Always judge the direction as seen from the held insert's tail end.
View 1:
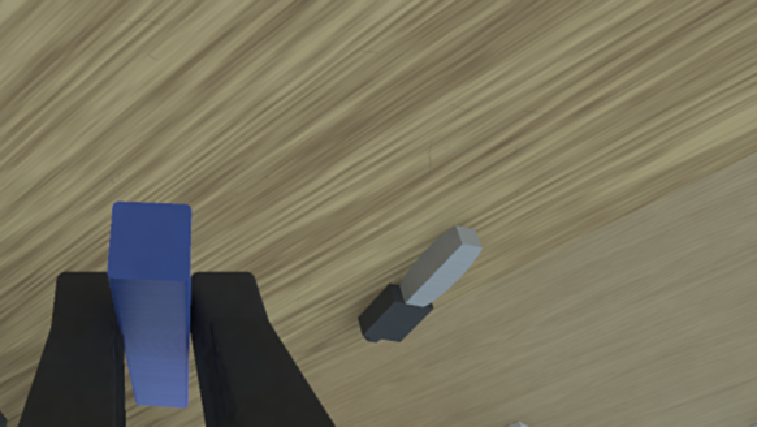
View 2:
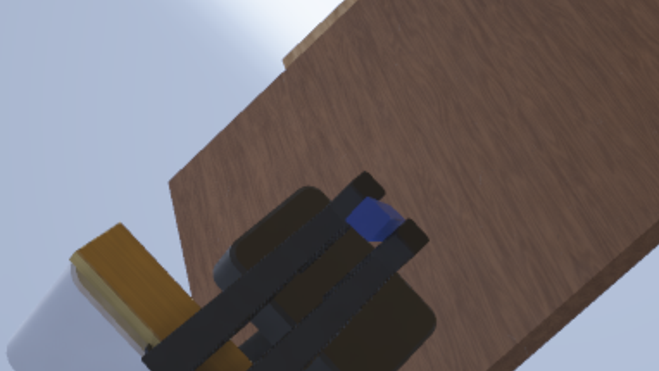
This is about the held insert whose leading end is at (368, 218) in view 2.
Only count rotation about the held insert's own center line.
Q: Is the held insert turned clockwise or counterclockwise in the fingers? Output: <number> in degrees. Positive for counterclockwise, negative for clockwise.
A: -4
